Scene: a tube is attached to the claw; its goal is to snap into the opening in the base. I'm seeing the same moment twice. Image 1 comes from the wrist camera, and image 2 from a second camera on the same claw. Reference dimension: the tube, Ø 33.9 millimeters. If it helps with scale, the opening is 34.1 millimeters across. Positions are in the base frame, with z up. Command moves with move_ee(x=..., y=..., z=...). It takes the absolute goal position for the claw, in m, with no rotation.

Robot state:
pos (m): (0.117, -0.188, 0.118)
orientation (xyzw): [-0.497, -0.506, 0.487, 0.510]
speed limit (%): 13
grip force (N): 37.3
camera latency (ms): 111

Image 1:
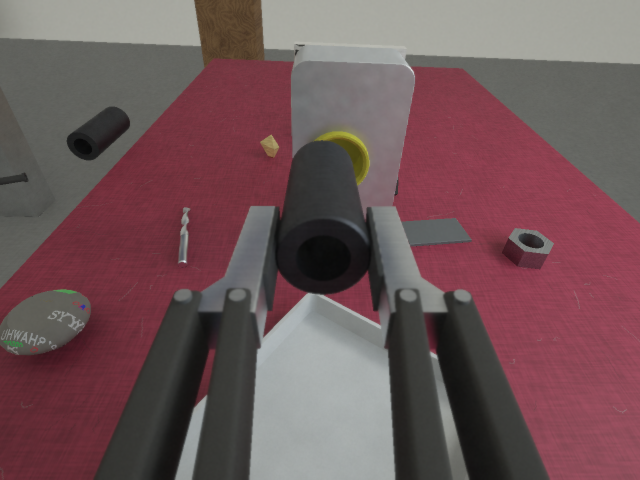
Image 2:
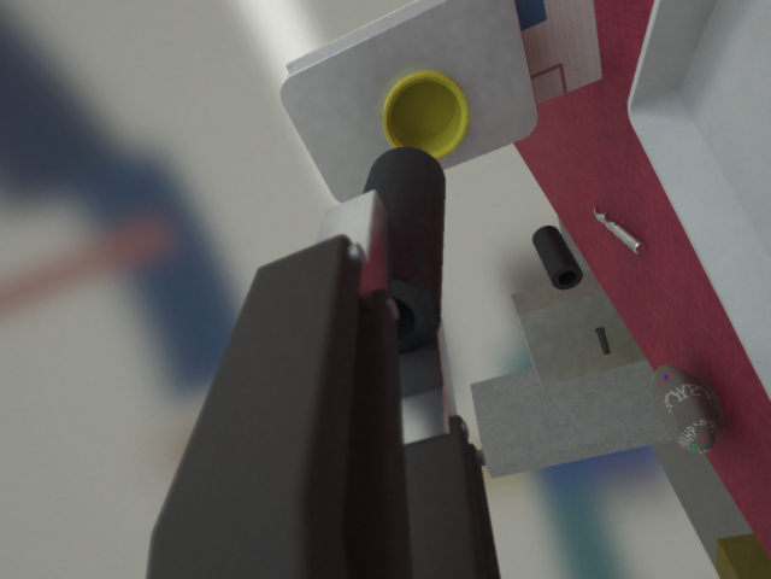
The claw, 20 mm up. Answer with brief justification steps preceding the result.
Now at (0.117, -0.188, 0.118)
Move by (0.000, 0.000, 0.020)
x: 0.117 + 0.000 = 0.117
y: -0.188 + 0.000 = -0.188
z: 0.118 + 0.020 = 0.138
Final answer: move_ee(x=0.117, y=-0.188, z=0.138)
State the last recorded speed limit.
13%
